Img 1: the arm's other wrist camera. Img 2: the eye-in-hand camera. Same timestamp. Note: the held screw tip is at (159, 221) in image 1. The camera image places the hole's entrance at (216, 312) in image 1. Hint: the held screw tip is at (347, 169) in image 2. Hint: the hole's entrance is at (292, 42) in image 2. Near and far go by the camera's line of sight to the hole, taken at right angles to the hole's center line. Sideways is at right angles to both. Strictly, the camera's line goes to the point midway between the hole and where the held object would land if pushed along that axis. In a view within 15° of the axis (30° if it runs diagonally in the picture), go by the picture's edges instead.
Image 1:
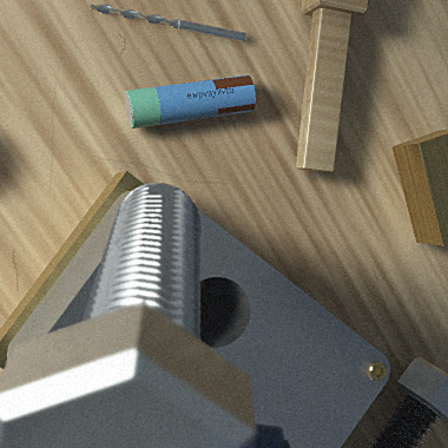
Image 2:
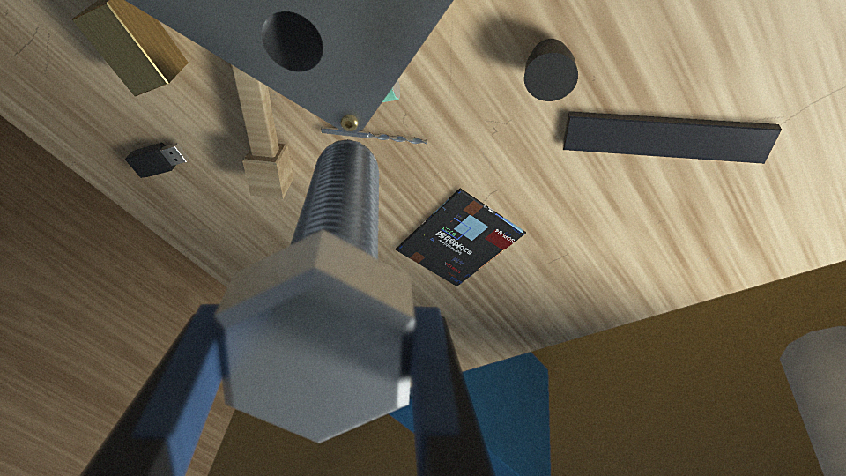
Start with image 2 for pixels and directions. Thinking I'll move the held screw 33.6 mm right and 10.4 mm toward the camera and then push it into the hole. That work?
Not yet. That move goes the wrong way. Tilt the held screw's back end 21 deg away from the camera, pivoting on its tip. Shift the held screw 33.6 mm left and 10.4 mm toward the camera. Then guide it straight in.
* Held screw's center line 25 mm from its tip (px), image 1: (152, 260)
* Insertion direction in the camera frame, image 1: [-0.30, -0.15, 0.94]
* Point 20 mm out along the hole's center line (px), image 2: (272, 71)
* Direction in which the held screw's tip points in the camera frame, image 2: [-0.07, -0.44, 0.90]
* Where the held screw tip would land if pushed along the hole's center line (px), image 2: (368, 115)
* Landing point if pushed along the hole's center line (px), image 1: (139, 217)
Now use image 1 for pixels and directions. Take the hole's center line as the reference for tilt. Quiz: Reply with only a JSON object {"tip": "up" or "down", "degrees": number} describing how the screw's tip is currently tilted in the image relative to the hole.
{"tip": "up", "degrees": 17}
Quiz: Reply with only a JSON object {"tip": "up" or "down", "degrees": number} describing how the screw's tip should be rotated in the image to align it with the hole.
{"tip": "down", "degrees": 17}
